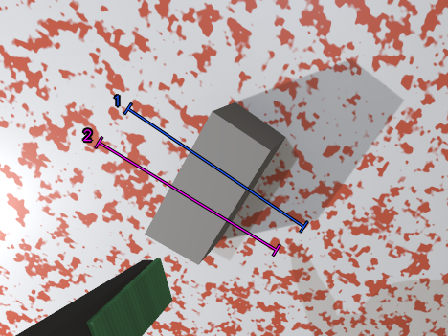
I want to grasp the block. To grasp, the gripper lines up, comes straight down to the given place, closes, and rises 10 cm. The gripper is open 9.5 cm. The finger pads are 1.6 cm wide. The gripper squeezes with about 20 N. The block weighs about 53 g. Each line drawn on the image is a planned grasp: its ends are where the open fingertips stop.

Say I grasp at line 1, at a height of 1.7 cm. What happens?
It's held firmly, and lifts cleanly.
